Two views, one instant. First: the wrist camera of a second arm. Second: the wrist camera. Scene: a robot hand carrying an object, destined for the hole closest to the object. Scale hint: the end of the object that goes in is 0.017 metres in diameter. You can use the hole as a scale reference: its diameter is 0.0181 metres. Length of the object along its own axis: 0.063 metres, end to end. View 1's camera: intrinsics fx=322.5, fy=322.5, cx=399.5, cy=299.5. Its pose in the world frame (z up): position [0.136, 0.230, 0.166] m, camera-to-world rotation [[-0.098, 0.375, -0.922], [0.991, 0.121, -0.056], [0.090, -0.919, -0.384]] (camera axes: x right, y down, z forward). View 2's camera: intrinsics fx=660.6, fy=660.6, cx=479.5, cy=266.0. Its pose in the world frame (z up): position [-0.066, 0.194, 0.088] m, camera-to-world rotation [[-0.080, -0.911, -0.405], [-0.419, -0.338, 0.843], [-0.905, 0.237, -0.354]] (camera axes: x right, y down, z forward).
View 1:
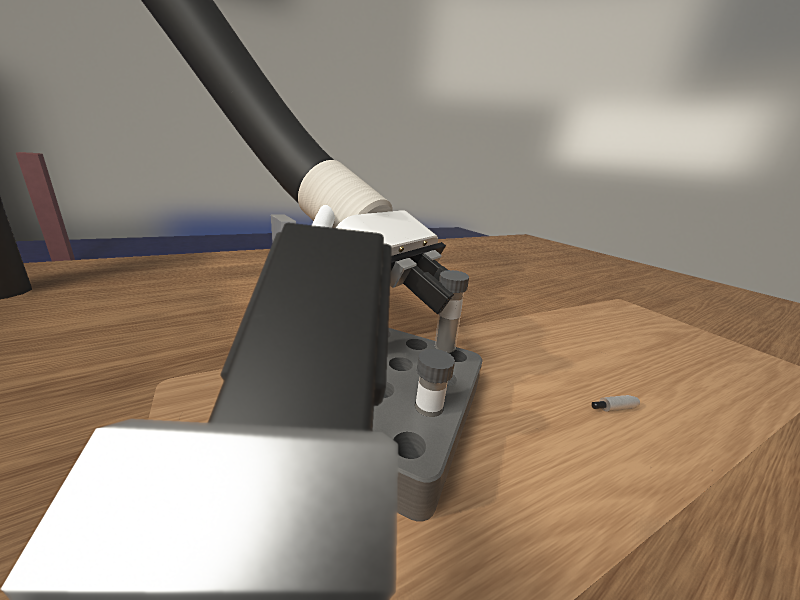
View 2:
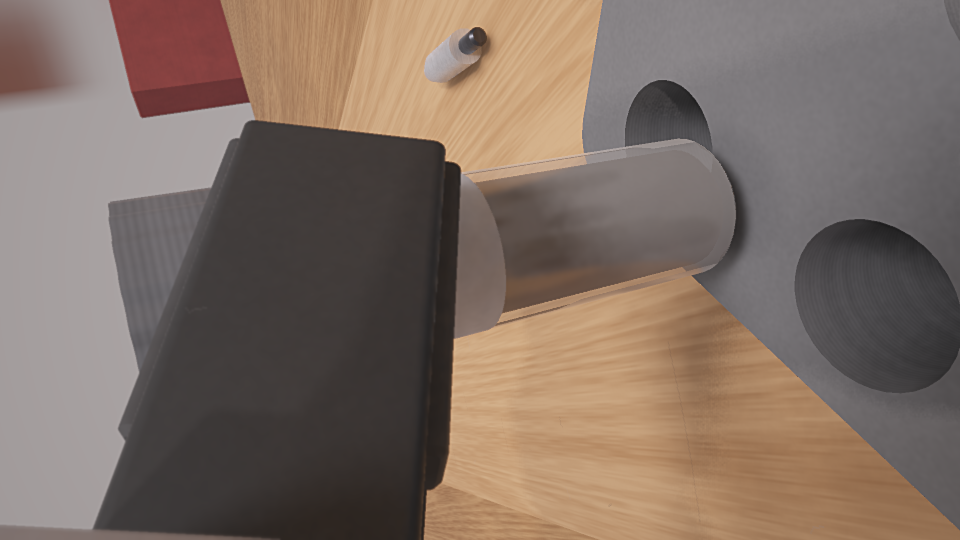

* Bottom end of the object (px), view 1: (445, 347)
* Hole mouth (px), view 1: (455, 355)
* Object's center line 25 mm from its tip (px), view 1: (448, 320)
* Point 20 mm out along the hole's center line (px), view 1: (459, 333)
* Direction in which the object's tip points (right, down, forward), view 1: [-0.05, 0.90, 0.43]
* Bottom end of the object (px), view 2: (688, 205)
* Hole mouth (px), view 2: (664, 148)
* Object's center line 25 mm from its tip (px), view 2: (516, 242)
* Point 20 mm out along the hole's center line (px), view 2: (536, 176)
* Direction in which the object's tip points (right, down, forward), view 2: [0.89, -0.20, 0.41]
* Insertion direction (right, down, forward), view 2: [0.90, -0.24, 0.35]
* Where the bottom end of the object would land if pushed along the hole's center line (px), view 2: (708, 200)
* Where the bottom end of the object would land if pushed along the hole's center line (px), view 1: (444, 350)

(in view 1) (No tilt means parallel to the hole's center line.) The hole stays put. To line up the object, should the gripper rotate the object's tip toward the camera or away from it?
Rotate the tip 3° toward the camera.

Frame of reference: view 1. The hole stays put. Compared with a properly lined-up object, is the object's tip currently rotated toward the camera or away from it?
The tip is rotated 3° away from the camera.

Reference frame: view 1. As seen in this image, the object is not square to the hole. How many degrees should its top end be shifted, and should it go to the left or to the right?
2 degrees, to the right

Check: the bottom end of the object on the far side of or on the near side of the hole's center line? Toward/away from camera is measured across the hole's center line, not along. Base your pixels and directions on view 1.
Far side

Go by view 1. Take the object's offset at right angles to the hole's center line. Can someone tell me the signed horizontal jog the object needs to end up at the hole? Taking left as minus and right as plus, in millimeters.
+9 mm

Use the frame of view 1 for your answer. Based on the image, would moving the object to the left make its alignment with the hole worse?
Yes

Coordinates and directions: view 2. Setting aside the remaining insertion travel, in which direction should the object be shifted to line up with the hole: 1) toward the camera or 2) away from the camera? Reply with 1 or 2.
2

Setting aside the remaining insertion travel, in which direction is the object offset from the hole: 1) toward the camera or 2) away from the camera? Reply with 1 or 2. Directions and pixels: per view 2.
1
